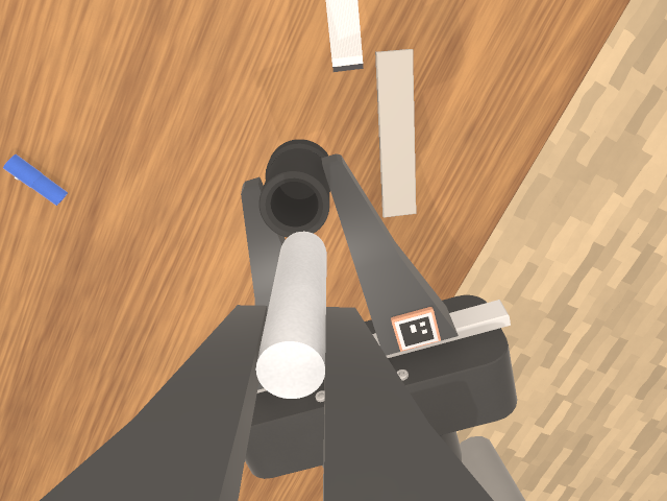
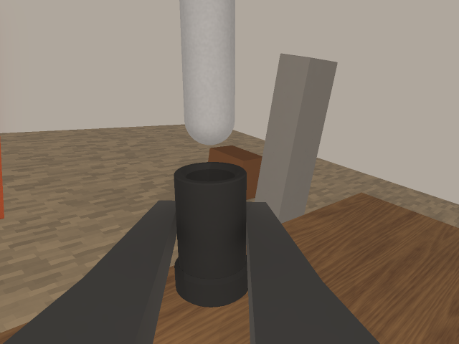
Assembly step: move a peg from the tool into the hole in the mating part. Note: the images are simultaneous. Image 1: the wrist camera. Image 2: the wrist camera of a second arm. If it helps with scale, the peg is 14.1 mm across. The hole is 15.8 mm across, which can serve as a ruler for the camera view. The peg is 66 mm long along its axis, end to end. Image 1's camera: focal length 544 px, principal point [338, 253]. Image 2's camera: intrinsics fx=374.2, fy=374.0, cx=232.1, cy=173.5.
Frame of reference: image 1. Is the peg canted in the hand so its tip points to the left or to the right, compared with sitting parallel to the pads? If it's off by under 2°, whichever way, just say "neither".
neither

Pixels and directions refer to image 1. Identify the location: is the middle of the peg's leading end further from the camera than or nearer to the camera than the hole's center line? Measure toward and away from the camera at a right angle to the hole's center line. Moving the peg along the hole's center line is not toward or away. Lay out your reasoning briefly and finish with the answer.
Image 1: tip at [304, 245], hole at [294, 206]
Image 2: tip at [210, 144], hole at [210, 171]
Let g be the gap along the axis, d the offset away from image 1's camera, and s the offset to the right in image 1
s ≈ 5.0 mm
In image 1 it looks 11.6 mm out along the axis: 0.33 g + 0.94 d - 0.04 s = 11.6
In image 2 it looks 7.9 mm out along the axis: 0.95 g - 0.26 d - 0.15 s = 7.9
Solving: g = 11.4 mm, d = 8.5 mm
Answer: Further

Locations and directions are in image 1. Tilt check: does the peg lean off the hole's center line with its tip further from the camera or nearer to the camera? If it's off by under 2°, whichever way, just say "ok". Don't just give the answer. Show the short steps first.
If it were straight, the peg would be seen about 23° from end-on
It's seen about 23° from end-on
Its back end leans 23 - 23 = 0°
Answer: ok

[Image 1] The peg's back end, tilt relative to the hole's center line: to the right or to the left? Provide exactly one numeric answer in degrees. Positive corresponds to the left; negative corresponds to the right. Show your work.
Tip at [304, 245]
50 mm back along its center line: [295, 329]
If it were straight, that would be at [295, 330]
The difference has a component of 0.1 px to the left
At about 4.33 px/mm, that's 0.1 / 4.33 = 0.0 mm
Its back end leans asin(0.0 / 50) = 0° that way
Answer: 0

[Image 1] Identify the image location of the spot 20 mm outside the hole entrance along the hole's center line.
[290, 228]

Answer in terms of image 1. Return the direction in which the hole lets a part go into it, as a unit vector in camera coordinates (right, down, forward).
[-0.01, -0.41, 0.91]

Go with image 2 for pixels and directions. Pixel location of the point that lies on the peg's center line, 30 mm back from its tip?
[208, 31]

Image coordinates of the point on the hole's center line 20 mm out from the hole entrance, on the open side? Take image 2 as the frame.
[208, 109]

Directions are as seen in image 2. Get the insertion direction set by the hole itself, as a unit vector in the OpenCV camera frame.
[0.00, 0.95, 0.31]

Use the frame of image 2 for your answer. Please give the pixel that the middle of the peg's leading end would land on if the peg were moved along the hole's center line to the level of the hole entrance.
[211, 181]

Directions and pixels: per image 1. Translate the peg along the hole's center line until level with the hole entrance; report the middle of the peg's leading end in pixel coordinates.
[305, 232]
